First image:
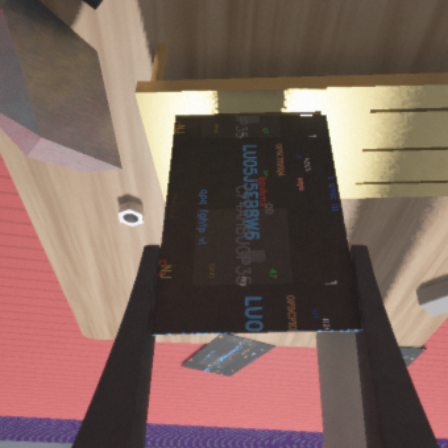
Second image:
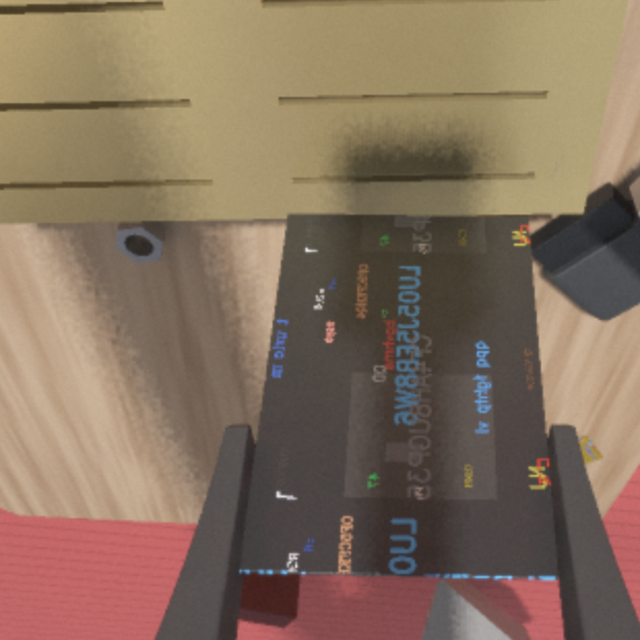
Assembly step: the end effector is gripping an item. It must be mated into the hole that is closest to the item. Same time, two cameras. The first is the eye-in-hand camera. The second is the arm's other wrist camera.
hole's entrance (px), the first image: (247, 114)
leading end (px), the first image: (250, 116)
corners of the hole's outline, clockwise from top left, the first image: (176, 114), (319, 110), (319, 114), (176, 118)
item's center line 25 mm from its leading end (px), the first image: (252, 165)
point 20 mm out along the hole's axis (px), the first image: (247, 152)
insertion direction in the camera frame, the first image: [-0.01, -0.83, 0.55]
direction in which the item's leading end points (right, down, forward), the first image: [-0.02, -0.82, 0.58]
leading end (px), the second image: (407, 216)
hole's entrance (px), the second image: (413, 178)
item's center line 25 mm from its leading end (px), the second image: (405, 300)
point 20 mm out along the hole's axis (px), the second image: (413, 240)
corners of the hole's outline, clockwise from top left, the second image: (294, 177), (533, 172), (532, 178), (295, 183)
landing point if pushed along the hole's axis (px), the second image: (407, 195)
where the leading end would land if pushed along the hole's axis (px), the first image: (250, 103)
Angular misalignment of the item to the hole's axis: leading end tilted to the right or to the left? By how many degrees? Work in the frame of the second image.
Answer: 1 degree right
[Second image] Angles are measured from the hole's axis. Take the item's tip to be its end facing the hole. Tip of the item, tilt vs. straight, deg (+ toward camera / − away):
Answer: 2°
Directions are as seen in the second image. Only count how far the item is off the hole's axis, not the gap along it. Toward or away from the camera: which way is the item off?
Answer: Away from the camera
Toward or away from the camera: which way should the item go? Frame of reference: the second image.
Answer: Toward the camera
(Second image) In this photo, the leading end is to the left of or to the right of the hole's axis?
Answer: left
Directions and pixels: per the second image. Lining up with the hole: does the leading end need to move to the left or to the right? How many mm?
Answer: 1.2 mm right
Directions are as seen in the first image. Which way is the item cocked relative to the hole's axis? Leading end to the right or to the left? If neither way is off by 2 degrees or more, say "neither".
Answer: neither
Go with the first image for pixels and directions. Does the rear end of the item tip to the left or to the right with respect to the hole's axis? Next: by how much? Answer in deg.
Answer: 1 degree right
